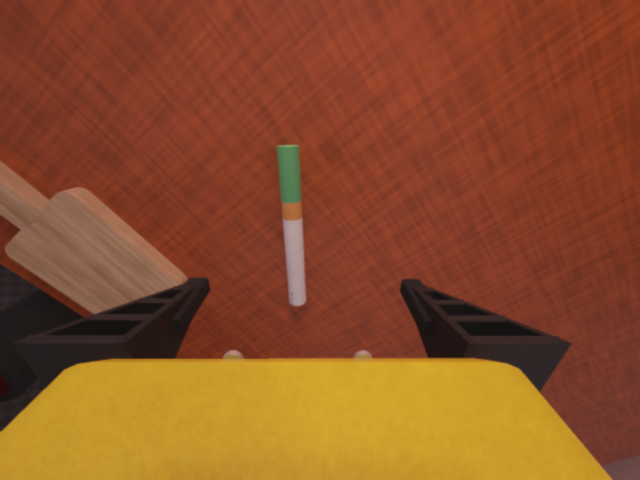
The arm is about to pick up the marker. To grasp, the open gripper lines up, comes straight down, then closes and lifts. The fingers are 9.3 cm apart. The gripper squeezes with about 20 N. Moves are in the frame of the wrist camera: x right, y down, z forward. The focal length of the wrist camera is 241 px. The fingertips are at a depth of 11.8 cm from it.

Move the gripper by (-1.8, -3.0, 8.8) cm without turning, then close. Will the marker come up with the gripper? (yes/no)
yes

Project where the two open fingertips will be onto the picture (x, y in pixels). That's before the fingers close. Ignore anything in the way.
(236, 229) and (345, 230)

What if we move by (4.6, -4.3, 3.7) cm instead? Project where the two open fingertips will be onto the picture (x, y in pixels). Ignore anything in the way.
(309, 206) and (452, 208)

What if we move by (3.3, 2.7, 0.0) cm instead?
(278, 339) and (467, 339)
